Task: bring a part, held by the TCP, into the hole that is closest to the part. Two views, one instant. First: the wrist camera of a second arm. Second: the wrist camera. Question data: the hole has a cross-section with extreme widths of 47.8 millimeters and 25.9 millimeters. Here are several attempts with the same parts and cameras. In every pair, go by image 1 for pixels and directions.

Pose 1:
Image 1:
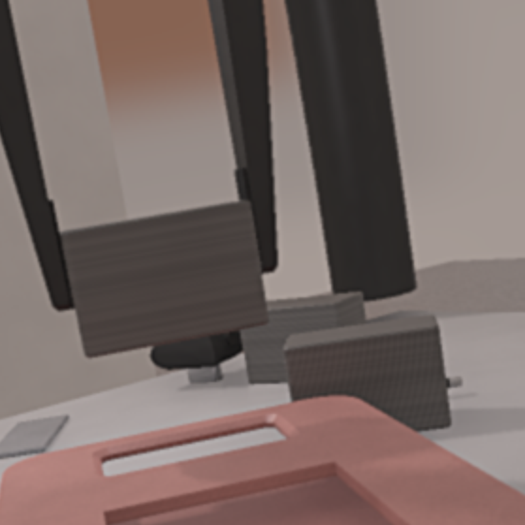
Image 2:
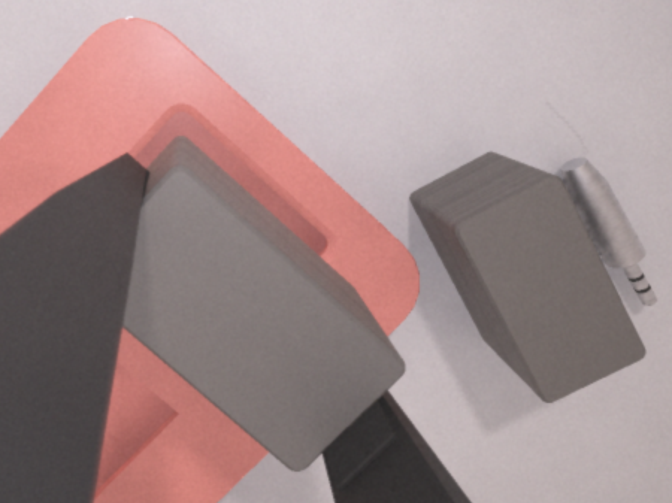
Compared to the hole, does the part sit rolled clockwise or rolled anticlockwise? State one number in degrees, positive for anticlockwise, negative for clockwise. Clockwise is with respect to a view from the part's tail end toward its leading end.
0
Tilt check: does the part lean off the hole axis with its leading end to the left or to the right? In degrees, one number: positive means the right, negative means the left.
0
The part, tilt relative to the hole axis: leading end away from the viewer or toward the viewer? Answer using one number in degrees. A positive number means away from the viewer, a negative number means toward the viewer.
0
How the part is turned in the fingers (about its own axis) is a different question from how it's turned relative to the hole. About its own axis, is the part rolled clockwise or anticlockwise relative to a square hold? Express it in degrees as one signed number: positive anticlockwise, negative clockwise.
0
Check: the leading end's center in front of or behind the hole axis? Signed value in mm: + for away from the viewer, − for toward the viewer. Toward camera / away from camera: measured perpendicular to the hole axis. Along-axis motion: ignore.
0.0
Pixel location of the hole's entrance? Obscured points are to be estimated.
[193, 443]
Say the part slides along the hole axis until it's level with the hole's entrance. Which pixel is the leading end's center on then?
[193, 443]
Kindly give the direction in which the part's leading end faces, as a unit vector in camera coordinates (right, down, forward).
[0.16, 0.97, 0.19]

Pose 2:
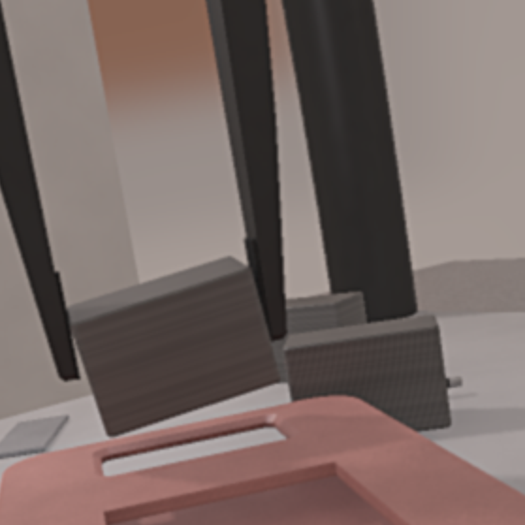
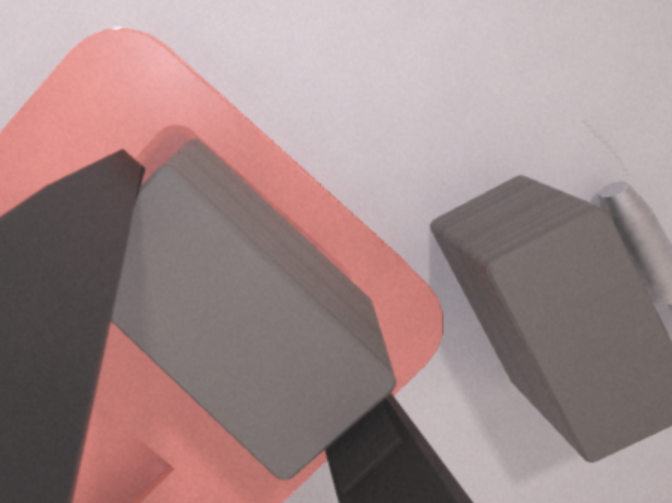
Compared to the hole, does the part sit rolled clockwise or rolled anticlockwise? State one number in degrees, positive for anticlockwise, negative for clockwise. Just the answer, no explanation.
0
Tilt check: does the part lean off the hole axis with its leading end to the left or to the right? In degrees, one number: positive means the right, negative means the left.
+6
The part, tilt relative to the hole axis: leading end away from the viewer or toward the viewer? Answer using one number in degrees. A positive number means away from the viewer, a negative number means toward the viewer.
+6
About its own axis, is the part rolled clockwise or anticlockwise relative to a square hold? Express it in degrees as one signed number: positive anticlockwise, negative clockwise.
0
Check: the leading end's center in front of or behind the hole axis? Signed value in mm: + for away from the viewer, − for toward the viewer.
+3.7
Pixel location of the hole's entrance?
[193, 443]
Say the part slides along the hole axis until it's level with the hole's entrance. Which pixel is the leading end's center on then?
[196, 439]
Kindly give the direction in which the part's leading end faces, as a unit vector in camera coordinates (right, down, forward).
[0.26, 0.92, 0.30]

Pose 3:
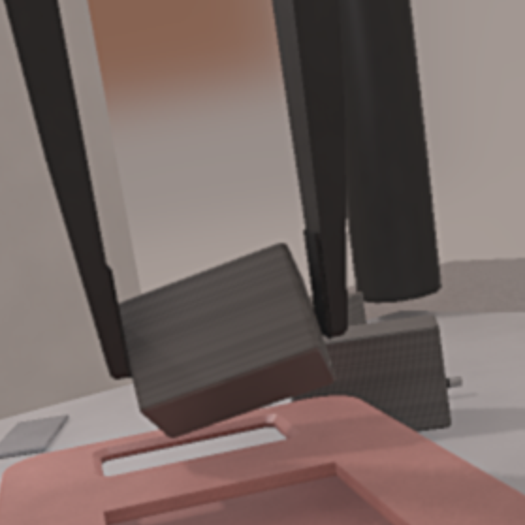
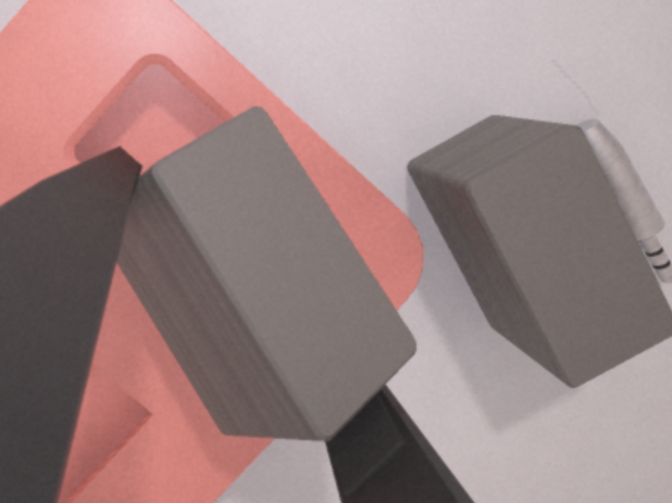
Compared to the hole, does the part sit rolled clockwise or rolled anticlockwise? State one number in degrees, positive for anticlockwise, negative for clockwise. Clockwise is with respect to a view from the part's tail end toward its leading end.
-19
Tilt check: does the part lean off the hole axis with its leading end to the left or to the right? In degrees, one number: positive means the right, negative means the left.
+5
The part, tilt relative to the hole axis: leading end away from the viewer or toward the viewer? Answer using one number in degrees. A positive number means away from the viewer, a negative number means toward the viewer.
-34
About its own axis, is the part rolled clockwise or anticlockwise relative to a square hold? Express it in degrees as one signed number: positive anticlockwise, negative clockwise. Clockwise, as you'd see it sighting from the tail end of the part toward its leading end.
-19
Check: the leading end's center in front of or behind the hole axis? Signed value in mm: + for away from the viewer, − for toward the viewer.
-11.7
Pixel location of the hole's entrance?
[193, 443]
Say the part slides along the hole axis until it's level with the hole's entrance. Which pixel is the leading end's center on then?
[249, 445]
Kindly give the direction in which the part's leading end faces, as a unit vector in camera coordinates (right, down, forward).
[0.25, 0.88, -0.40]

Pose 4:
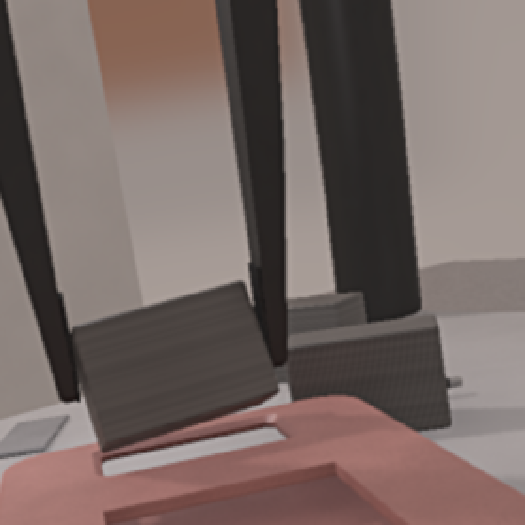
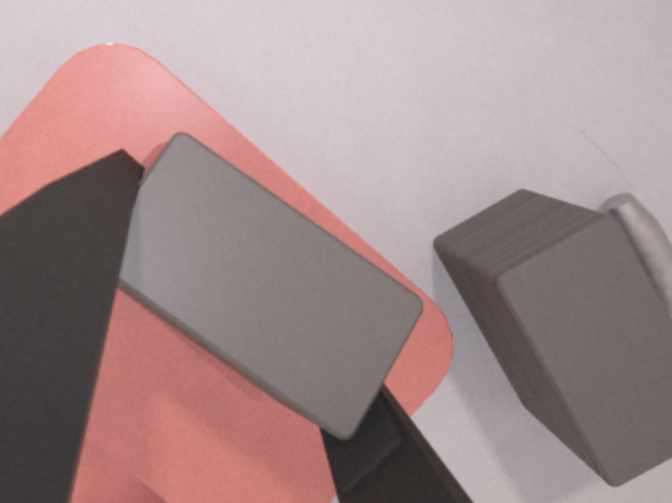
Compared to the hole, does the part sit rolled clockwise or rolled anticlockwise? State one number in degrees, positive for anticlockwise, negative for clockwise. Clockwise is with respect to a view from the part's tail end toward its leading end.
+5
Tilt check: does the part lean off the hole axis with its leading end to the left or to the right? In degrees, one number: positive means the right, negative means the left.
+7
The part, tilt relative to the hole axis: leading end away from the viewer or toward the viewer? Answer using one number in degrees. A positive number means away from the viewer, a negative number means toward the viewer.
-17
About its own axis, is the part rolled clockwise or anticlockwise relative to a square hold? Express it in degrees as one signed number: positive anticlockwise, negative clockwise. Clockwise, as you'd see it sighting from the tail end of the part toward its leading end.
+5
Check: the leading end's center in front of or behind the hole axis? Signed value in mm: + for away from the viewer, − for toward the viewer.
0.0
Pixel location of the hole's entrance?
[193, 443]
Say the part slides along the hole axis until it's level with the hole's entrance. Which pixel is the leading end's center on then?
[193, 443]
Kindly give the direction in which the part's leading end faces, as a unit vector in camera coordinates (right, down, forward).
[0.31, 0.95, -0.10]

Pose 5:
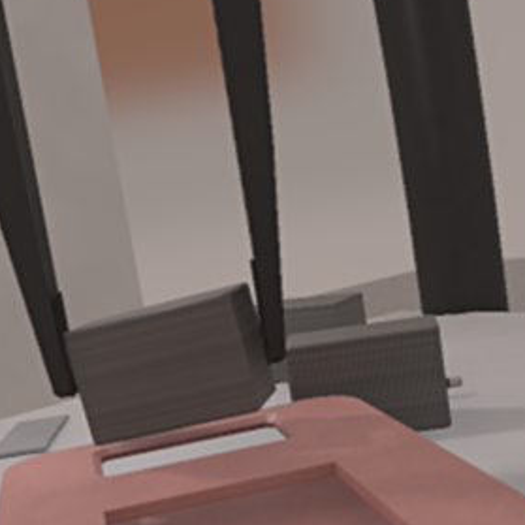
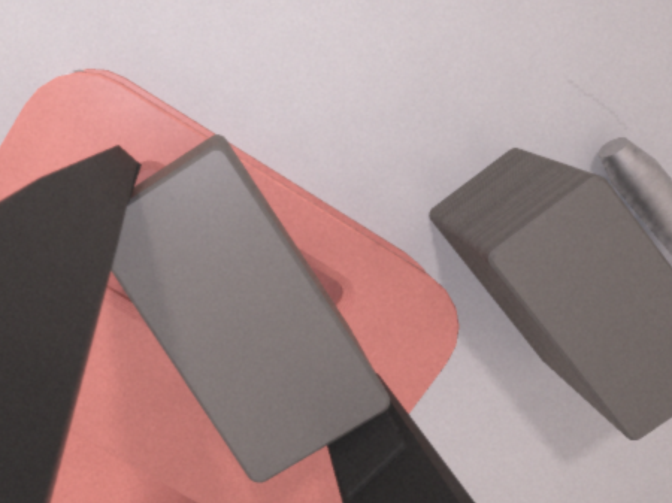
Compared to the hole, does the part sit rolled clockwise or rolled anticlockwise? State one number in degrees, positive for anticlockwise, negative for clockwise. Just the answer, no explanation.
-24
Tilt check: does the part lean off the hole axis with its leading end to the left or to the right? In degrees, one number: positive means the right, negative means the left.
+5
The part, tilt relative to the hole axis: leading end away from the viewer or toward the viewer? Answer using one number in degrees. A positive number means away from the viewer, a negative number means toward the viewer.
-2
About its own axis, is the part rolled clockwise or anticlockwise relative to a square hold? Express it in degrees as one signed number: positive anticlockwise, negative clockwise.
-14
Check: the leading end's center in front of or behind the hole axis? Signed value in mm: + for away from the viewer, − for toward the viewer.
+6.4
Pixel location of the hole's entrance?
[193, 443]
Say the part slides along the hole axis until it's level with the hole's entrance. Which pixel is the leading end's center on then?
[190, 437]
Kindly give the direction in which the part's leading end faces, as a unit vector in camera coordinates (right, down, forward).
[0.26, 0.95, 0.15]
